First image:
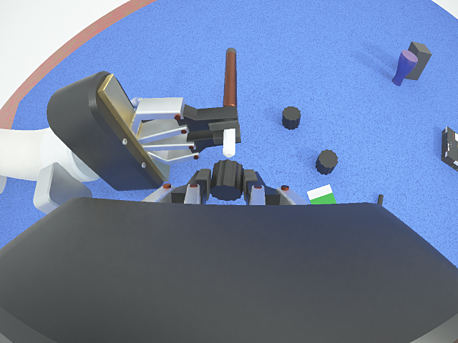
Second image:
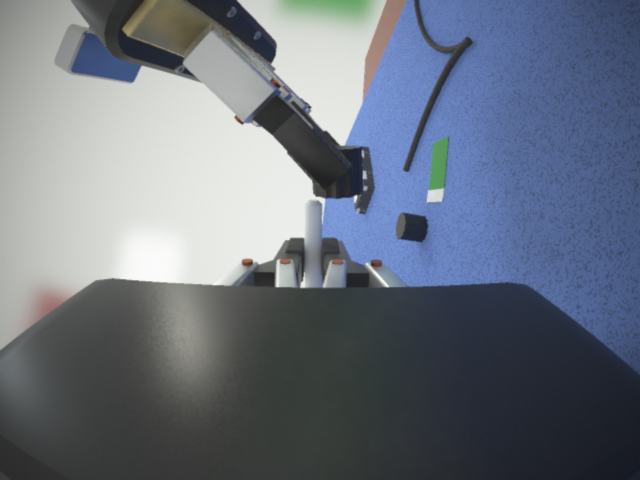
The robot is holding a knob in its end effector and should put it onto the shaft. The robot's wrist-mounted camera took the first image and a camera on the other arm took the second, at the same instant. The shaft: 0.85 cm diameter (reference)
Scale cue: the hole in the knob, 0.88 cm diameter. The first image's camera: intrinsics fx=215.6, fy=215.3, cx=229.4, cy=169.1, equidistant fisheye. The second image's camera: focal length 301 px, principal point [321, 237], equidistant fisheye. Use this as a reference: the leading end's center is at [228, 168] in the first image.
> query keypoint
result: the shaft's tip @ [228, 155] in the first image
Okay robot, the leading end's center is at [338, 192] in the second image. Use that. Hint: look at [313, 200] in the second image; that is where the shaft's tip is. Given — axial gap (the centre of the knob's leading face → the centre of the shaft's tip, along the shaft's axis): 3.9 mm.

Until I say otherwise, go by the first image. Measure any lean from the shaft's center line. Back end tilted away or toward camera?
toward
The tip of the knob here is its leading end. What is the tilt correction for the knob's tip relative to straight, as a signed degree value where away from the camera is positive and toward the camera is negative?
-4°
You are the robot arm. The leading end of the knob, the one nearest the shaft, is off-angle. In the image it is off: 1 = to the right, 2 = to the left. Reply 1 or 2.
1
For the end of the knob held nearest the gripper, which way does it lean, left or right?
left
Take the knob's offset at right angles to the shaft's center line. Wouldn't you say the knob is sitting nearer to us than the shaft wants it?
No
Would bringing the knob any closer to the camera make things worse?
No
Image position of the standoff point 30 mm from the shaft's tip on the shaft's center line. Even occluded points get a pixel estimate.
[228, 194]
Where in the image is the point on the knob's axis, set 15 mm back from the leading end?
[226, 186]
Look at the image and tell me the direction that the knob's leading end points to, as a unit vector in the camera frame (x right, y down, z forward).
[0.10, -0.82, 0.57]
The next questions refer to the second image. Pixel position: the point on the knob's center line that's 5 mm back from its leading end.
[337, 182]
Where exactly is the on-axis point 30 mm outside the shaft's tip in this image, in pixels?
[313, 135]
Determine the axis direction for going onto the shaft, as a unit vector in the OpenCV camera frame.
[-0.01, 0.95, 0.30]
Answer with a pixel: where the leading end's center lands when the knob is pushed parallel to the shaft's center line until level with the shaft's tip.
[338, 201]
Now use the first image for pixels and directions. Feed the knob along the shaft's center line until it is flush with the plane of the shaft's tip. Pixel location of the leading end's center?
[228, 164]
